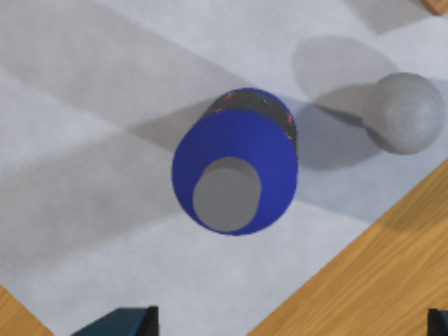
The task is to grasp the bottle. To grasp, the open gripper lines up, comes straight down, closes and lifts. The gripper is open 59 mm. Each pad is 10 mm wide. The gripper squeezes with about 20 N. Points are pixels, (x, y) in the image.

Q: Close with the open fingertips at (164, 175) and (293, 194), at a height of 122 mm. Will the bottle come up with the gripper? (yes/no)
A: yes
